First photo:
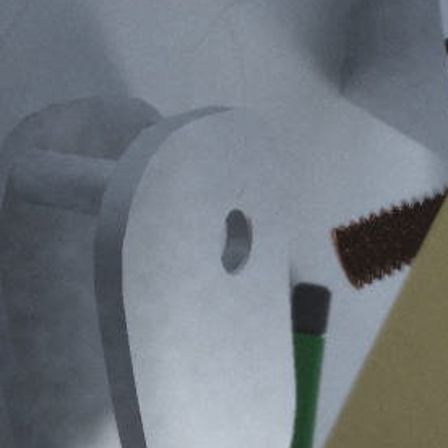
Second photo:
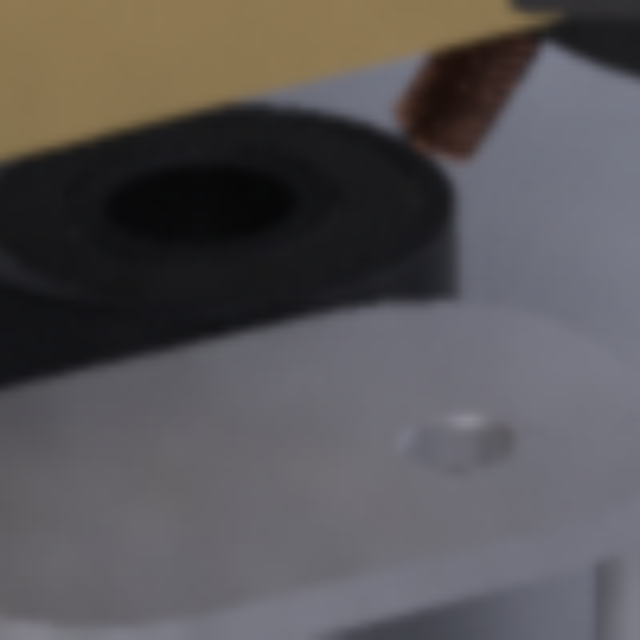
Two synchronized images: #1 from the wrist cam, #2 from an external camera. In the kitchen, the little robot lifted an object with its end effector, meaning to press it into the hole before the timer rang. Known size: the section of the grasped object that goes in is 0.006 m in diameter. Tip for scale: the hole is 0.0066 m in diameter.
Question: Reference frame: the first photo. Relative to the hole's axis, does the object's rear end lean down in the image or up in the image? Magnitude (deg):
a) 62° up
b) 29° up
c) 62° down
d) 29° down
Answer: b
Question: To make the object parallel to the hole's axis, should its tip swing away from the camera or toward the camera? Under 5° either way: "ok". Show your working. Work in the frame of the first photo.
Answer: If it were straight, the object would be seen about 71° from end-on
It's seen about 80° from end-on
Its rear end leans 80 - 71 = 9° away from the camera, so its tip points toward the camera
Answer: Away
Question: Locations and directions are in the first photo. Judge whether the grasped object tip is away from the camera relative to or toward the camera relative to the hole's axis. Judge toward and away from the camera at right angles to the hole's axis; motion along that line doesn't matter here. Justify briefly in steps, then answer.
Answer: The first photo: tip at [343, 259], hole at [236, 240]
The second photo: tip at [433, 133], hole at [457, 442]
Let g be the gap along the axis, d the offset away from the first photo's camera, and s the offset downward in the first photo
s ≈ 0.3 mm
In the first photo it looks 9.3 mm out along the axis: 0.89 g + 0.46 d = 9.3
In the second photo it looks 18.6 mm out along the axis: 0.9 g - 0.44 d - 0.04 s = 18.6
Solving: g = 15.7 mm, d = -10.2 mm
Answer: Toward
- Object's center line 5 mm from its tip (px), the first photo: [397, 237]
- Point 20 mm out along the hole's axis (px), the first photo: [419, 266]
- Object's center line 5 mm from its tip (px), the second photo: [473, 69]
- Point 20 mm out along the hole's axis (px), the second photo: [452, 135]
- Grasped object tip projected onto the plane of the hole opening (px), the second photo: [437, 370]
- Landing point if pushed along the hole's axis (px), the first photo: [187, 235]
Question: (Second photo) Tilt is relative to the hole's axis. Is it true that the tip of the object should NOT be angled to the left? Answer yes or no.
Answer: yes
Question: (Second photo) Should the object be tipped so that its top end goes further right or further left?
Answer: left
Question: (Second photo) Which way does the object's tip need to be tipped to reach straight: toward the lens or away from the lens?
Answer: Toward the lens, by 6°.
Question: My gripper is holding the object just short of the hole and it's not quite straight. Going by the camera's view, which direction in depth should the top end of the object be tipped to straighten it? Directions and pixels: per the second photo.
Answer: Away from the camera
